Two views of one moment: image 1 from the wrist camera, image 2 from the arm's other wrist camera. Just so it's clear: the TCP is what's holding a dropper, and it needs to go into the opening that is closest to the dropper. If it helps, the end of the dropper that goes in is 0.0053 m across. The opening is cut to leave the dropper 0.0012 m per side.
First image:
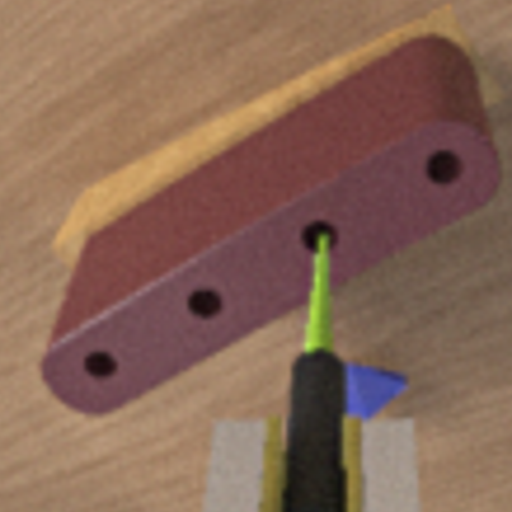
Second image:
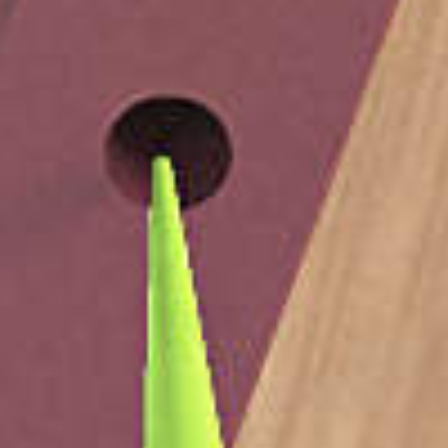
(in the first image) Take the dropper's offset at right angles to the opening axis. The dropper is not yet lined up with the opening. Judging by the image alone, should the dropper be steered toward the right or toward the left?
Toward the left

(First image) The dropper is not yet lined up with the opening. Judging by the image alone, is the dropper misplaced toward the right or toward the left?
Toward the right

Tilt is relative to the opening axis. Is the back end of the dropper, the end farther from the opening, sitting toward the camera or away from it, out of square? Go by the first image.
Toward the camera
